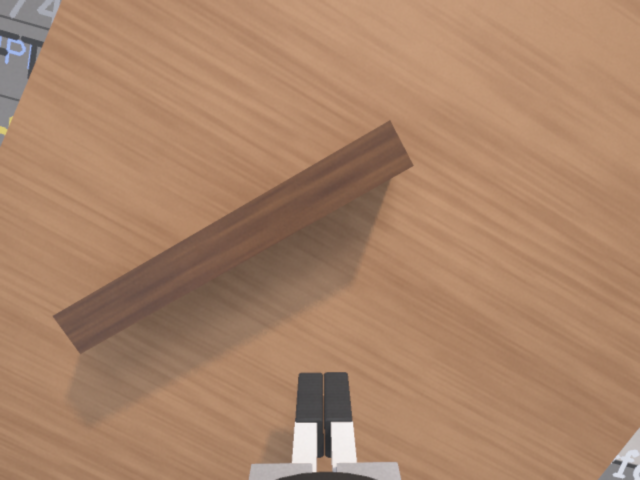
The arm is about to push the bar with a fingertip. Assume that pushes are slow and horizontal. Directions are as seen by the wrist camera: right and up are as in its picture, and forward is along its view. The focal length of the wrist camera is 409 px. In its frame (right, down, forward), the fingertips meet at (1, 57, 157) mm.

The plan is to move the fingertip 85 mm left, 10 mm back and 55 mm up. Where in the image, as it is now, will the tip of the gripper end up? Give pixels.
(87, 246)

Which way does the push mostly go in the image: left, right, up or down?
left

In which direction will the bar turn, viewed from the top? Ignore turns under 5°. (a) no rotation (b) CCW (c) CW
c

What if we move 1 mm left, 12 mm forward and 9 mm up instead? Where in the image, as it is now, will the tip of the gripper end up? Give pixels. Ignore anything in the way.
(320, 357)
